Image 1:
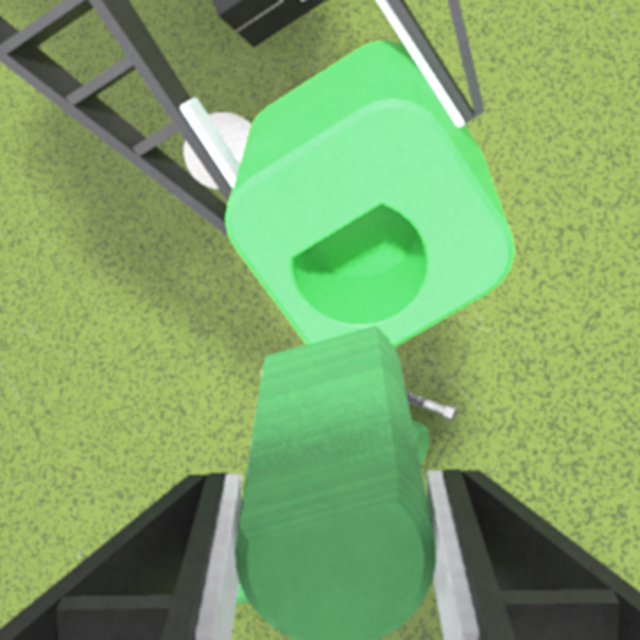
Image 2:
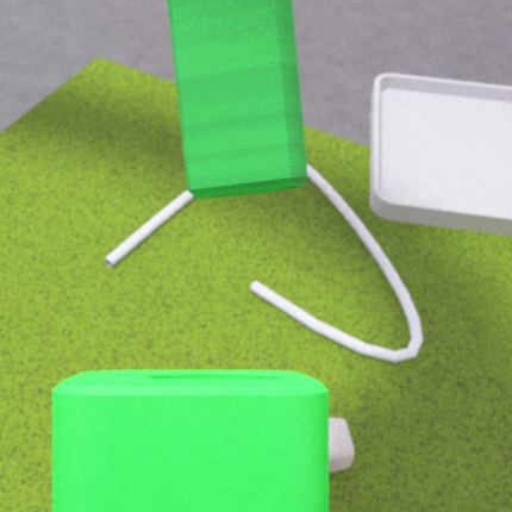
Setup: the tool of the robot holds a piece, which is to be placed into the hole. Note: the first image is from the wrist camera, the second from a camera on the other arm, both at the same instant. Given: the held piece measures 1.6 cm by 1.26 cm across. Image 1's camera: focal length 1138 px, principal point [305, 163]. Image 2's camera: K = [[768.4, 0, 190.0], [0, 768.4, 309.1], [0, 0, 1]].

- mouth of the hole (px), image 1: [359, 264]
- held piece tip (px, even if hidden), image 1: [331, 373]
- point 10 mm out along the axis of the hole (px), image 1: [360, 296]
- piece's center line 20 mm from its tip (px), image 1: [333, 444]
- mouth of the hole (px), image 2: [214, 376]
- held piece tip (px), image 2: [248, 192]
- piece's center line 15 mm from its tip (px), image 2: [236, 77]
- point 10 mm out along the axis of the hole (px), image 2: [214, 300]
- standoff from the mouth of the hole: 24.3 mm
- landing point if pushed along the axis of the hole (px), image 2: [248, 375]
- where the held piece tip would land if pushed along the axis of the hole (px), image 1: [334, 284]
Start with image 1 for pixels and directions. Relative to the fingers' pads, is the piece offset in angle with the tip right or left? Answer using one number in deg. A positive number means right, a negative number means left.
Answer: 0
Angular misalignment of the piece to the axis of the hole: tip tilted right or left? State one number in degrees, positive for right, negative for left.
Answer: -1
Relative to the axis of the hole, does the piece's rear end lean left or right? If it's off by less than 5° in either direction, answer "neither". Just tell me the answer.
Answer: neither
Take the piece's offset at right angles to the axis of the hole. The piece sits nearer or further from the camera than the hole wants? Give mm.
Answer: Further, 3.0 mm.
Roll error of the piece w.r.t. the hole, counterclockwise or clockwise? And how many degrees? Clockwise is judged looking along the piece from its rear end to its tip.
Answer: 17° clockwise
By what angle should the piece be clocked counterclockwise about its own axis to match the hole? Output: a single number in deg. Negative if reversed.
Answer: 17
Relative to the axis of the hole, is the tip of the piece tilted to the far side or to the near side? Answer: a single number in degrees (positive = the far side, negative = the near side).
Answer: 9
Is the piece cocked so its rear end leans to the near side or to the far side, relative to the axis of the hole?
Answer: near side
